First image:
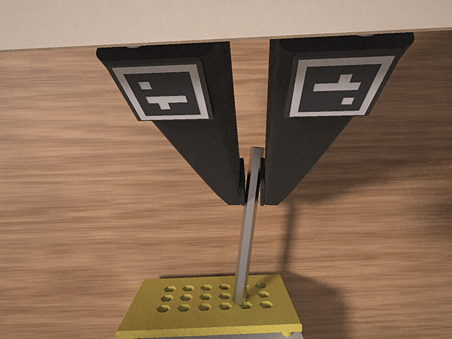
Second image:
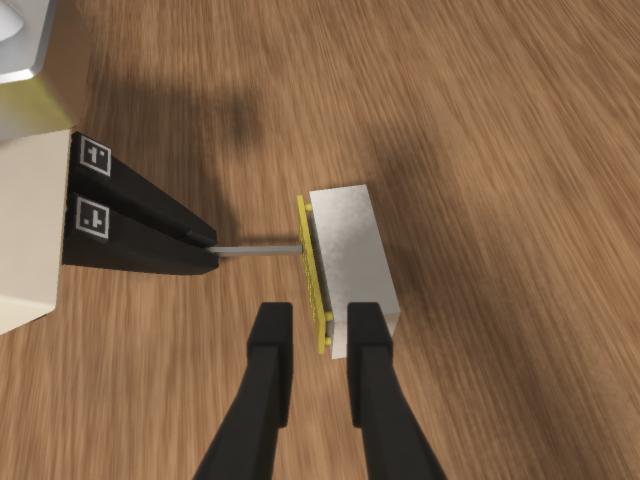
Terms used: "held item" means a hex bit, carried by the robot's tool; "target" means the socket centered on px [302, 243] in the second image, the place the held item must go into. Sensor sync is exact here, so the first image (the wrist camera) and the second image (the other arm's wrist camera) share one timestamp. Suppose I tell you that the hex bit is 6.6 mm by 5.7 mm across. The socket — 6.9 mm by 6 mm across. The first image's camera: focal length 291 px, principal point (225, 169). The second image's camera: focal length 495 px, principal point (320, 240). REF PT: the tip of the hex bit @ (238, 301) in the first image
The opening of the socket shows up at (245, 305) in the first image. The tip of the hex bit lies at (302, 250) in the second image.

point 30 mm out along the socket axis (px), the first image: (244, 247)
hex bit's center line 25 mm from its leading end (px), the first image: (244, 254)
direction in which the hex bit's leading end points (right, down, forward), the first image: [-0.11, 0.99, 0.11]
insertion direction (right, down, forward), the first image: [0.03, 0.99, 0.12]
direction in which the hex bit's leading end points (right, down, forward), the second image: [1.00, -0.02, 0.02]
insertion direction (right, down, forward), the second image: [0.99, -0.14, 0.09]
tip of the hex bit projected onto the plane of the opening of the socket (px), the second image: (303, 249)
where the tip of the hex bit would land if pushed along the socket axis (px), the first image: (238, 302)
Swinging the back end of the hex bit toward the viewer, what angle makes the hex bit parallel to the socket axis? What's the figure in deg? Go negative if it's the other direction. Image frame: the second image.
+4.3
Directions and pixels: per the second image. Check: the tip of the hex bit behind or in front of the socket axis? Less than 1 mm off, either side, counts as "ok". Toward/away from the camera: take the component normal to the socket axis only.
ok
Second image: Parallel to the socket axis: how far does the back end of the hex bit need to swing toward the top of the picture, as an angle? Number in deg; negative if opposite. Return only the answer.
-6.9
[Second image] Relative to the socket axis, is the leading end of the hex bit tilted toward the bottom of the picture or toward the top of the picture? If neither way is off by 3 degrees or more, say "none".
down
